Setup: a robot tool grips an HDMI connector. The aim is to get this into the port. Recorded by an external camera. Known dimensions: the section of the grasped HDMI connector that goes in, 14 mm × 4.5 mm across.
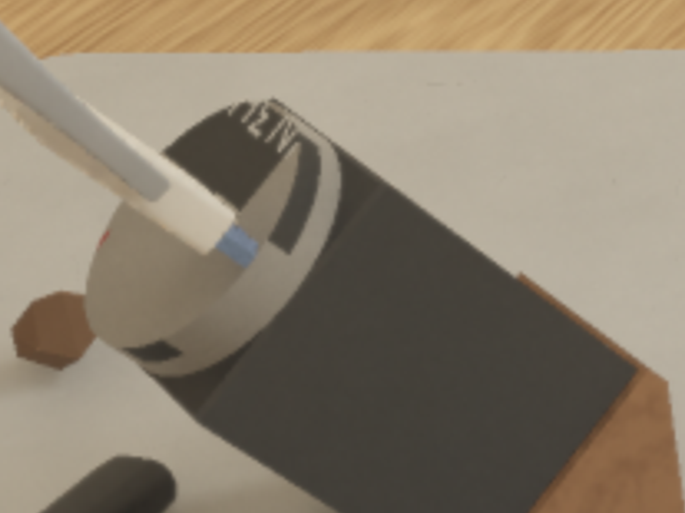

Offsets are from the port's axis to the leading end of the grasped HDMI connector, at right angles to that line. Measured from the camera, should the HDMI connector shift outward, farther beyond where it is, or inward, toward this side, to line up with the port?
Outward
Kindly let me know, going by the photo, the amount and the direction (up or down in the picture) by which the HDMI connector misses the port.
Down, 2 mm
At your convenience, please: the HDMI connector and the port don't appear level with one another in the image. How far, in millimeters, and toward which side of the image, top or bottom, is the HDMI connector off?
Toward the bottom, 2 mm
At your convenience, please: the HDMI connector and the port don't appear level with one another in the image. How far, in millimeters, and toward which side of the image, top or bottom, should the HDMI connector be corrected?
Toward the top, 2 mm
